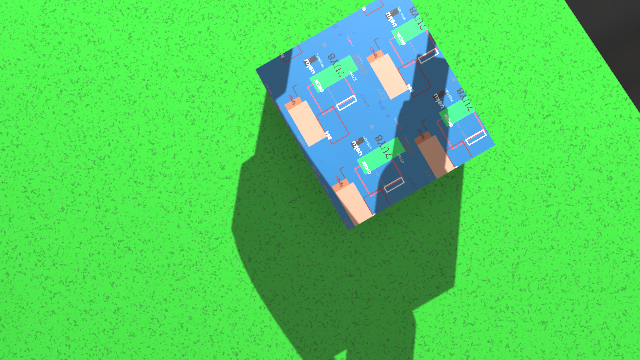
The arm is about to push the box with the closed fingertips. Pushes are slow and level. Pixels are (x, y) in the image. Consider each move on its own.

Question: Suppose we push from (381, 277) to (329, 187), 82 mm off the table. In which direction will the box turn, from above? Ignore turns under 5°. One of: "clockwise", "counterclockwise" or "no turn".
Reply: clockwise

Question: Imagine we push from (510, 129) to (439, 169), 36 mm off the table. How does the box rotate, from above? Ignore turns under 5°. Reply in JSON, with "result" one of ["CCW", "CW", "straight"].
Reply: {"result": "CW"}

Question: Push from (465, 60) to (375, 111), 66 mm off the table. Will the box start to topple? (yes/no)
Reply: no

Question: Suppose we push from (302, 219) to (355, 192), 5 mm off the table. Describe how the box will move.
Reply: It slides, and turns counterclockwise by about 15° (seen from above).

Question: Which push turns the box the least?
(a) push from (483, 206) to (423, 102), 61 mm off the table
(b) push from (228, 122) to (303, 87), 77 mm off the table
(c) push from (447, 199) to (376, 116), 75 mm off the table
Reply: (c)

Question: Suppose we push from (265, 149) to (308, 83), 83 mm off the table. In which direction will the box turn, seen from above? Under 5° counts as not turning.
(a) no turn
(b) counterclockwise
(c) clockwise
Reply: c

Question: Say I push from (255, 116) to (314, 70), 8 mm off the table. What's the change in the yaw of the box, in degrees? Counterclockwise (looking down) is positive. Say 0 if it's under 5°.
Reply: -25

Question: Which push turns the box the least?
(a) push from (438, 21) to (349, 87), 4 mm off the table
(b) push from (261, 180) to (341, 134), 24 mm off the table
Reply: (b)
